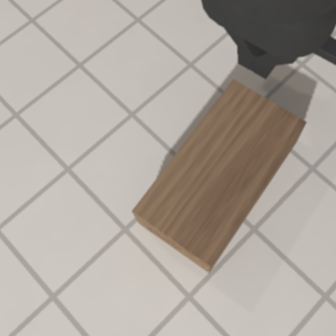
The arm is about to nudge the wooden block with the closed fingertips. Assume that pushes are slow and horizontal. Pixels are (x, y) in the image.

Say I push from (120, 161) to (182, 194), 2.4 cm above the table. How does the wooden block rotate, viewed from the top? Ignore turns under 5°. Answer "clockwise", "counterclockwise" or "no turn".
counterclockwise
